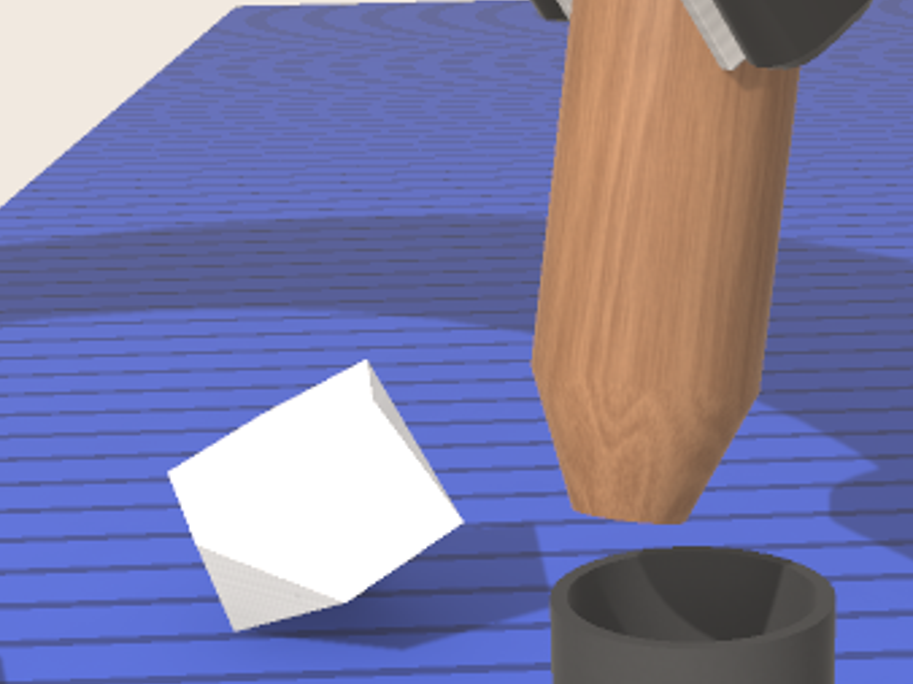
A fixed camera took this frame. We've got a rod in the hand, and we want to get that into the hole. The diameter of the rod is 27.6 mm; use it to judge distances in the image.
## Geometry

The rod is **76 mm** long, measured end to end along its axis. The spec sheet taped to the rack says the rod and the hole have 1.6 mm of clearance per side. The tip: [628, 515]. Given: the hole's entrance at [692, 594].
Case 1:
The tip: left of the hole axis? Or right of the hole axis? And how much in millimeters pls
Left, 7.6 mm
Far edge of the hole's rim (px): [690, 551]
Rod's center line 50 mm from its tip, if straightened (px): [623, 95]
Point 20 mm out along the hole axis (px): [692, 436]

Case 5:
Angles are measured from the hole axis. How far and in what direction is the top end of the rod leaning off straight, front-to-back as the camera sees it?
12.7° away from the camera

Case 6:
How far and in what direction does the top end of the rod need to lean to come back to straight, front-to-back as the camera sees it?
12.7° toward the camera
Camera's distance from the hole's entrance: 25.7 cm
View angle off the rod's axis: 83.8°

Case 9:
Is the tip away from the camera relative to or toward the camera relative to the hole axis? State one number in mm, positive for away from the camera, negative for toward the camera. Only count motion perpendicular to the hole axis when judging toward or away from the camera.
0.3
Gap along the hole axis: 10.2 mm
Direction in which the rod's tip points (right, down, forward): [-0.12, 0.99, 0.12]
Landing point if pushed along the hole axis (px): [629, 594]

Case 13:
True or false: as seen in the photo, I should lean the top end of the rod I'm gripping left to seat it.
True
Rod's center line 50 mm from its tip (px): [679, 95]
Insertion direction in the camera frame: [0.02, 0.94, 0.33]
